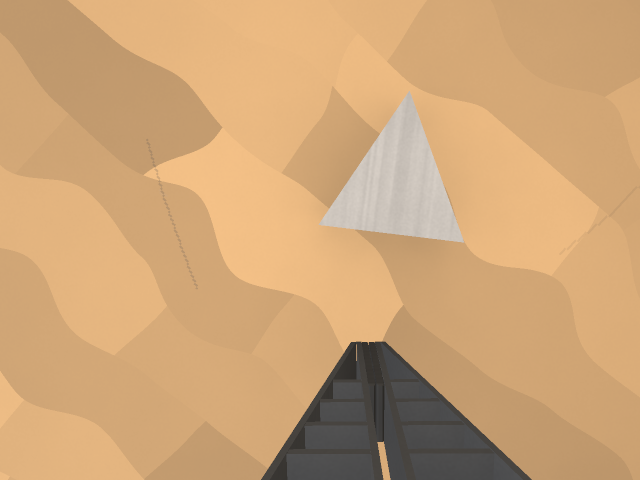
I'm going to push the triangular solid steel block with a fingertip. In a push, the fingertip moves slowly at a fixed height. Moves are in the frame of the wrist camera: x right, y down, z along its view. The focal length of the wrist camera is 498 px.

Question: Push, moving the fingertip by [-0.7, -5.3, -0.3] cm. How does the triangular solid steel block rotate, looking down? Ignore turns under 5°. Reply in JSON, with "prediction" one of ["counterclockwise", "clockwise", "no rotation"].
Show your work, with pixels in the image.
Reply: The push goes from [368, 366] to [344, 188].
In the image, it goes mostly up.
The center of mass is at [392, 188].
The push's line passes left of the center of mass.
Pushing up, left of the center of mass, turns it clockwise.
Answer: {"prediction": "clockwise"}

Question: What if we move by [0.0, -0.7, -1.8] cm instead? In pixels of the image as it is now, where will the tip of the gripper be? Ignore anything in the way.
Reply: [374, 357]

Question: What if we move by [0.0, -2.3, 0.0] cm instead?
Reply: [368, 290]

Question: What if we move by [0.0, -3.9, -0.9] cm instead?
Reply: [371, 236]
